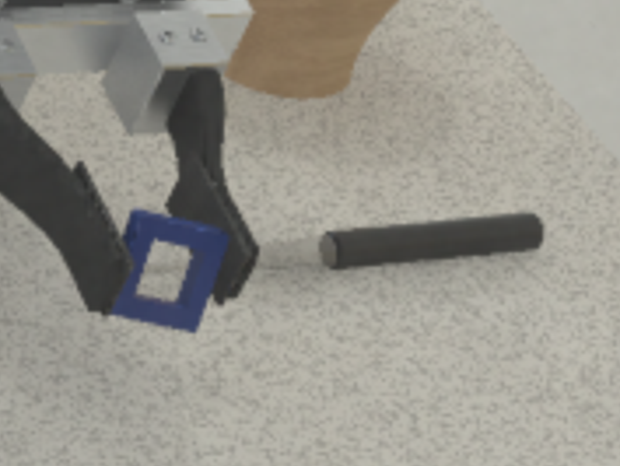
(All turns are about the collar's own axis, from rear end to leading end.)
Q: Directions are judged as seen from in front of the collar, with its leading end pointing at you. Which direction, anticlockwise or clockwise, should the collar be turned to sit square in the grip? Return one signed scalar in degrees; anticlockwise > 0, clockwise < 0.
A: 15.4
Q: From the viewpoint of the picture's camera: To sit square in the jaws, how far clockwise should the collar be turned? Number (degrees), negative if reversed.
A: -15.4
